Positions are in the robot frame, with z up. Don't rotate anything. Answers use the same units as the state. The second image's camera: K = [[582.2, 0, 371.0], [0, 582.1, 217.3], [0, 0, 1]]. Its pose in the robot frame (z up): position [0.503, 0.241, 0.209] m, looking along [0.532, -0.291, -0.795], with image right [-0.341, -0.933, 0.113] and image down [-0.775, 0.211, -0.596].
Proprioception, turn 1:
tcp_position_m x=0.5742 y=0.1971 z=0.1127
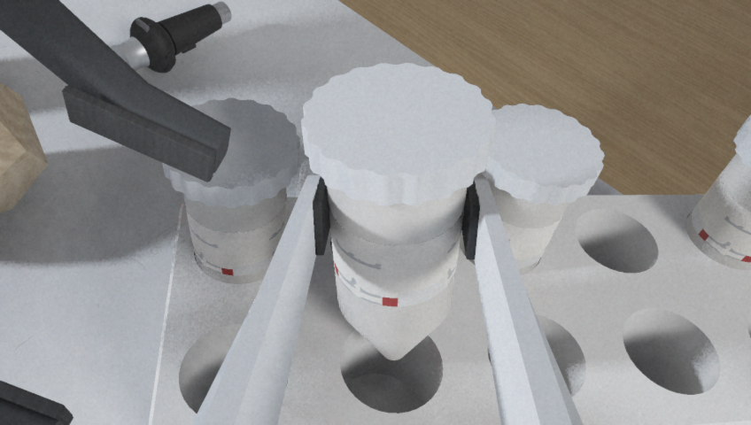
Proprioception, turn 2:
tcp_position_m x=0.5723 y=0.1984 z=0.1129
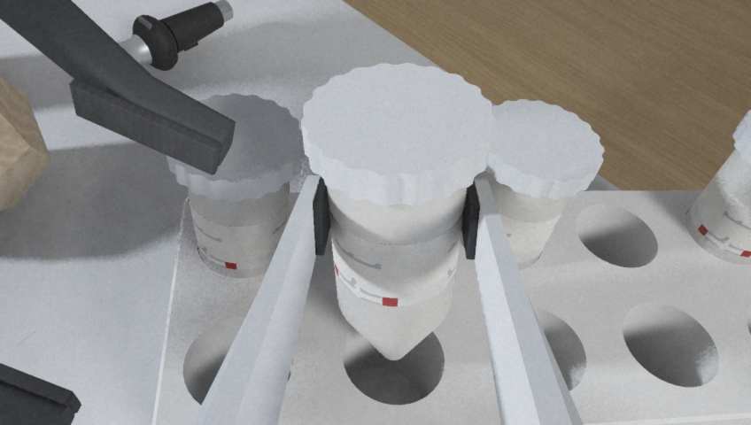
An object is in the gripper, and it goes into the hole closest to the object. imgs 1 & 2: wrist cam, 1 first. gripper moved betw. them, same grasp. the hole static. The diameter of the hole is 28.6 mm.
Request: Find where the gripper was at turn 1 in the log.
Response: x=0.5742 y=0.1971 z=0.1127
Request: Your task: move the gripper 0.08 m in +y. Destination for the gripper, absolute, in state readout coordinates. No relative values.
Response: x=0.5723 y=0.2784 z=0.1129
